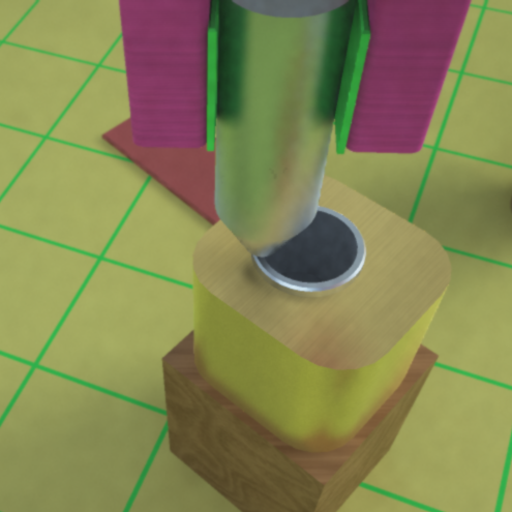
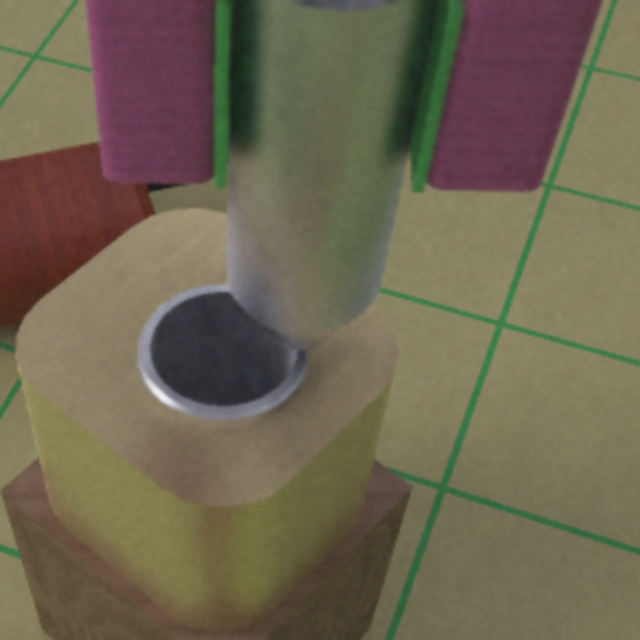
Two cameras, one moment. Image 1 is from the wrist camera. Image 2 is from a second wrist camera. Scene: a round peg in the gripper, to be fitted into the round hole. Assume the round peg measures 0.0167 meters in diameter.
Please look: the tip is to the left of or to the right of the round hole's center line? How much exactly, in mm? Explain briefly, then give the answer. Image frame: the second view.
Tip at (296, 330), round hole at (223, 347)
Gap along the axis ≈ 1.5 mm
Pushed straight in, it lands at (295, 339)
Its miss has a component of 72.2 px right
Scale that way ≈ 8.63 px/mm
Offset = 72.2 / 8.63 = 8.4 mm
=> right, 8.4 mm
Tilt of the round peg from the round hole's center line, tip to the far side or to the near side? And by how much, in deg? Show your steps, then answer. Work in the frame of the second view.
If it were straight, the round peg would be seen about 41° from end-on
It's seen about 40° from end-on
Its top leans 41 - 40 = 1° to the near side, so its tip points to the far side
=> far side, 1 deg
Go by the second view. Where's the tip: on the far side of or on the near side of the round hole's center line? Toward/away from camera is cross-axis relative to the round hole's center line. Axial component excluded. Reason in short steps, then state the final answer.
The second view: tip at (296, 330), round hole at (223, 347)
The first view: tip at (261, 244), round hole at (308, 244)
Let g be the gap along the axis, d the offset away from the second view's camera, and s the offset to the right in the second view
s ≈ 8.4 mm
In the second view it looks 2.0 mm out along the axis: 0.64 g + 0.77 d - 0.04 s = 2.0
In the first view it looks -1.2 mm out along the axis: 0.67 g - 0.74 d - 0.11 s = -1.2
Solving: g = 1.5 mm, d = 1.8 mm
=> far side
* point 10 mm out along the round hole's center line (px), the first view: (316, 204)
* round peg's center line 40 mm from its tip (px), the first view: (283, 30)
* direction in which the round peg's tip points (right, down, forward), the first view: [0.04, 0.53, 0.84]
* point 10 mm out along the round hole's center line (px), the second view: (224, 287)
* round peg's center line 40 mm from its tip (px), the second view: (332, 20)
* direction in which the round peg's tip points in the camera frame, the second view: [0.04, 0.49, 0.87]
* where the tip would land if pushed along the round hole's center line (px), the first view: (261, 249)
